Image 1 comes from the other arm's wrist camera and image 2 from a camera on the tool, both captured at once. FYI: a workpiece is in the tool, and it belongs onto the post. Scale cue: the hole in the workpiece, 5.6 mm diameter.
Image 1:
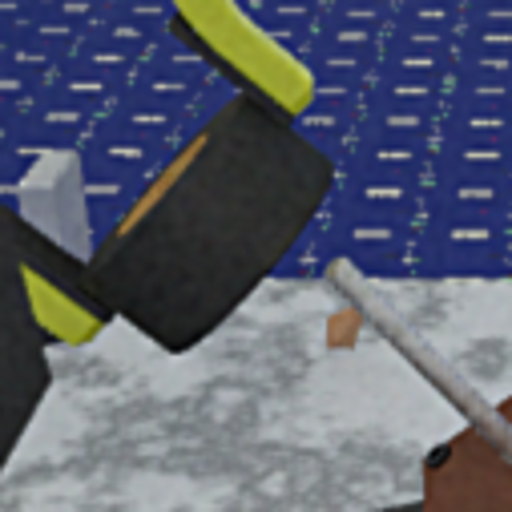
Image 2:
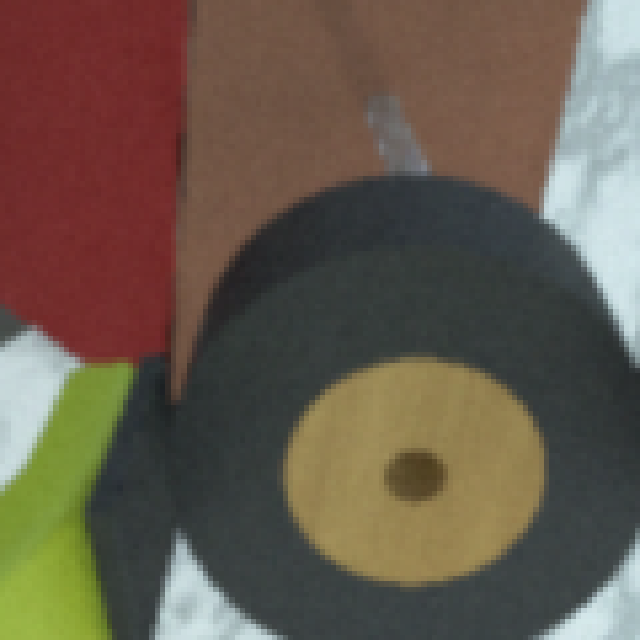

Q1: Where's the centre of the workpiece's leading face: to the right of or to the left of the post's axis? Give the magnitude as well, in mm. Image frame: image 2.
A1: 8.7 mm left

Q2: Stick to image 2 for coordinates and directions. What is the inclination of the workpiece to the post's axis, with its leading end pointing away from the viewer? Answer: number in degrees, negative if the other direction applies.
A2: 9

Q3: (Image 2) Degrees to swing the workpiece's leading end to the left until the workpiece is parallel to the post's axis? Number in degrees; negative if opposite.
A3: 5

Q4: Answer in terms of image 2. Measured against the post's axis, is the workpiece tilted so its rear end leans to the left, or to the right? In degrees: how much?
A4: 5° left
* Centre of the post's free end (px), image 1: (333, 265)
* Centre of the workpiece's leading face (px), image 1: (255, 258)
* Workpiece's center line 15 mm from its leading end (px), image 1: (189, 206)
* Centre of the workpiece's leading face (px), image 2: (407, 371)
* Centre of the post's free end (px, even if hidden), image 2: (465, 302)
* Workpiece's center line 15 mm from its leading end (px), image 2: (413, 443)
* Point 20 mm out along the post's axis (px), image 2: (508, 401)
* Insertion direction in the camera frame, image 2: [-0.19, -0.51, 0.84]
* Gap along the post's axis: 11.1 mm
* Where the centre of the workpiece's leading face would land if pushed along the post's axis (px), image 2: (390, 318)
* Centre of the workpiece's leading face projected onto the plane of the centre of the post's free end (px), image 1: (296, 298)
